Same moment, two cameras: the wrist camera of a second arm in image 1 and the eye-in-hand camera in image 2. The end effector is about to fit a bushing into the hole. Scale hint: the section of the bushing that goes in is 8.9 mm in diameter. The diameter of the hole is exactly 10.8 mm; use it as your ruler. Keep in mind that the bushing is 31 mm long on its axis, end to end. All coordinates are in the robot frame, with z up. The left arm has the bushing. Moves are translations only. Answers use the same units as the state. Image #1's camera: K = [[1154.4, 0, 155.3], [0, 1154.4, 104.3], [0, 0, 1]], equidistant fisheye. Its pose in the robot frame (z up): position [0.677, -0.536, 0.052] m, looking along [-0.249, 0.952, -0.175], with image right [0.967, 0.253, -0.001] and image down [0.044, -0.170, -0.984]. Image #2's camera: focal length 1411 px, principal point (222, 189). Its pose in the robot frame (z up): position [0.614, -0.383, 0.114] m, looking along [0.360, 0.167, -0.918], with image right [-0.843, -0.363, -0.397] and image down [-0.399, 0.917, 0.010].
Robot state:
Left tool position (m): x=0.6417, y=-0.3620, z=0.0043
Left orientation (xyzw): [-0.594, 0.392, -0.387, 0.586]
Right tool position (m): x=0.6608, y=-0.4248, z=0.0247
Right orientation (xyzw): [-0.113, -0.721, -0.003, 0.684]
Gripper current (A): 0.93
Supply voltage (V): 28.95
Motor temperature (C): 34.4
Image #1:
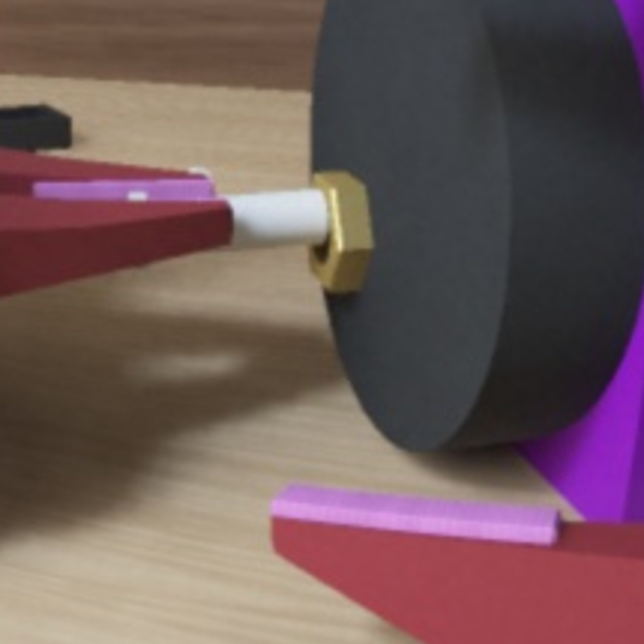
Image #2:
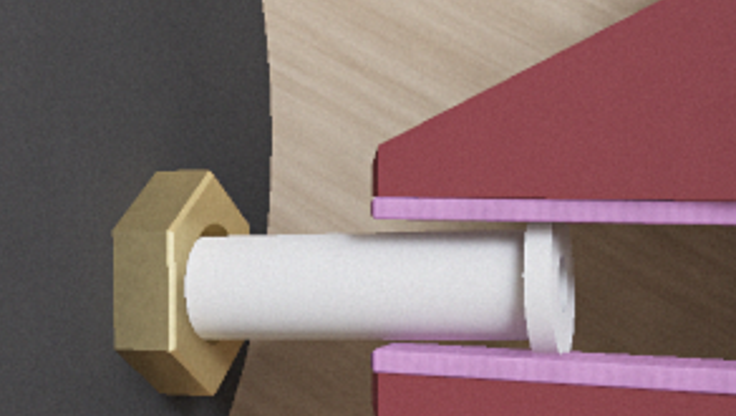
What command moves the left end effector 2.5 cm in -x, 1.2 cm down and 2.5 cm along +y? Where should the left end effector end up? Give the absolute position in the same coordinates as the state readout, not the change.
x=0.6167, y=-0.3370, z=-0.0077
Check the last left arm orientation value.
[-0.594, 0.392, -0.387, 0.586]
